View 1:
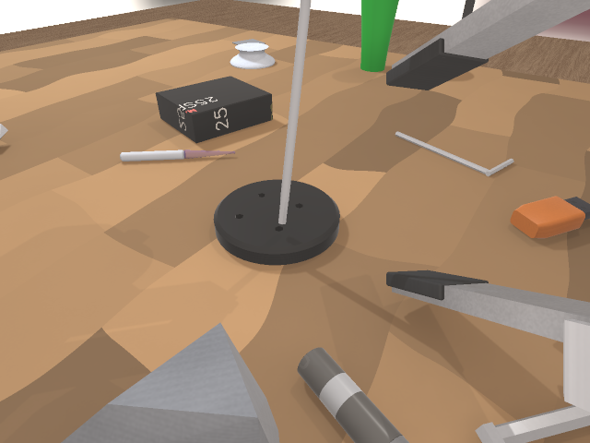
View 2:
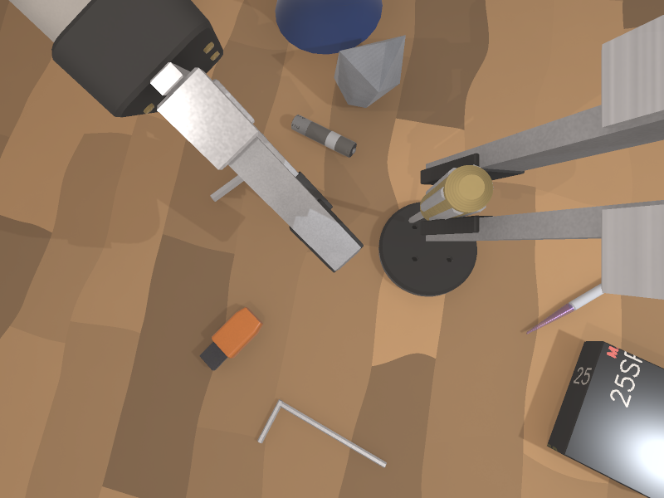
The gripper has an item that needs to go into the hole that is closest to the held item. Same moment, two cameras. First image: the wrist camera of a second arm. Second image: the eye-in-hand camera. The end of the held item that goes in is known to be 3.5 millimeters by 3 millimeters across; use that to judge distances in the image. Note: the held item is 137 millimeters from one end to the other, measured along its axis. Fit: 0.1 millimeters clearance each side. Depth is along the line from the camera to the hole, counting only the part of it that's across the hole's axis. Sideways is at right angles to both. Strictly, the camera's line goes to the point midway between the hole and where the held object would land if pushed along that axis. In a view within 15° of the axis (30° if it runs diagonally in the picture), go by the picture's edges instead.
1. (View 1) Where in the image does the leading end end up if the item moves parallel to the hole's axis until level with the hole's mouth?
[282, 232]

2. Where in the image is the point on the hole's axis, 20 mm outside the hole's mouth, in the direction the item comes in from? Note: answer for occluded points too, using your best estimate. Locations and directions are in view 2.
[419, 216]

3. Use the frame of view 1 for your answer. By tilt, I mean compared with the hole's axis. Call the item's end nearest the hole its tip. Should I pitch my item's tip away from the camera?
Yes.

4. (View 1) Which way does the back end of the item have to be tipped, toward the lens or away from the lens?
Toward the lens

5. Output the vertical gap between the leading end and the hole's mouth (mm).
5 mm

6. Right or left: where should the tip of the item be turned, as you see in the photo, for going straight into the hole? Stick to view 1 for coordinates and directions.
right

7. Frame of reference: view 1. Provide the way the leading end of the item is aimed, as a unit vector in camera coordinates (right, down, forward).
[-0.11, 0.91, 0.41]

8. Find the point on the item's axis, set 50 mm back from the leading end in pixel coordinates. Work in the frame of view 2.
[423, 213]

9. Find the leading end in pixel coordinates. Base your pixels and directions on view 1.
[282, 223]

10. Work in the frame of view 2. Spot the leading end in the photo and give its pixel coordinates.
[411, 220]

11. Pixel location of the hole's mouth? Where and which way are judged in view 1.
[278, 228]

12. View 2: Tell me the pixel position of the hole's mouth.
[414, 226]

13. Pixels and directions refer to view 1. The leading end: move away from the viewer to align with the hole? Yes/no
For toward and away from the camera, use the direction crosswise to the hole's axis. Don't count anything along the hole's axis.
yes

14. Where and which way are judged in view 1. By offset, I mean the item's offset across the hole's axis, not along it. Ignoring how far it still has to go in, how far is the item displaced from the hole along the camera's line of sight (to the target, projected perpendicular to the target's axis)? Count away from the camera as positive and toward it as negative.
-3 mm

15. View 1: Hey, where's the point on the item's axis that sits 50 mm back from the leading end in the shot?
[295, 98]

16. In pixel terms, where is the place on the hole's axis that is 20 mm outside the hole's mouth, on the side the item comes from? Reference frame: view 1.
[277, 188]

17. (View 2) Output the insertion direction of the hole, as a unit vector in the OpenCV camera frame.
[0.08, 0.24, 0.97]

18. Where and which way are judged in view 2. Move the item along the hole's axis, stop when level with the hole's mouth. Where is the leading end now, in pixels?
[410, 223]

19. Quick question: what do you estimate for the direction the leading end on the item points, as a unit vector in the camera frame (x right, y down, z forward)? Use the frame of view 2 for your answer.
[0.09, 0.00, 1.00]

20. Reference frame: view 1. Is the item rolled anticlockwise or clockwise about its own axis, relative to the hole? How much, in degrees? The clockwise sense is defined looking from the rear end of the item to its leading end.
Unclear from this view: probably between 12 deg clockwise and 29 deg anticlockwise. A closer look or another angle would help.

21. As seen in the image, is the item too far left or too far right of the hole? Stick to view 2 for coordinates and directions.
Too far left

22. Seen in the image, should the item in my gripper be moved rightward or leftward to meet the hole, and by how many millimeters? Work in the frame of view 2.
Rightward, 3 mm
